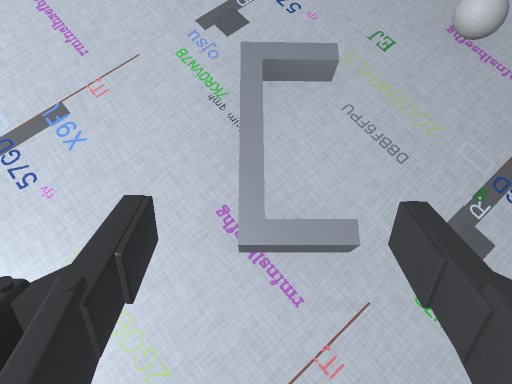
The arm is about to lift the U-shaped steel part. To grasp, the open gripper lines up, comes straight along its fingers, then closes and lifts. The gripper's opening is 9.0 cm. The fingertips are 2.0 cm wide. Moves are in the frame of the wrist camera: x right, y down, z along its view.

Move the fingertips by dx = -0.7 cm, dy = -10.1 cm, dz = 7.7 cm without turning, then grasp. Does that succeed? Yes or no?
No

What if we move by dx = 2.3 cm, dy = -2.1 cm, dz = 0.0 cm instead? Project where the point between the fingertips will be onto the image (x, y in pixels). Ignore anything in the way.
(335, 165)

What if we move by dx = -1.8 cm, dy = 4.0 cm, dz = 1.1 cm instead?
(229, 317)

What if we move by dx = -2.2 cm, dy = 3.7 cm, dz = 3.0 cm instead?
(225, 293)

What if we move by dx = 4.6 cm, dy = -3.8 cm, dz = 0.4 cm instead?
(392, 122)
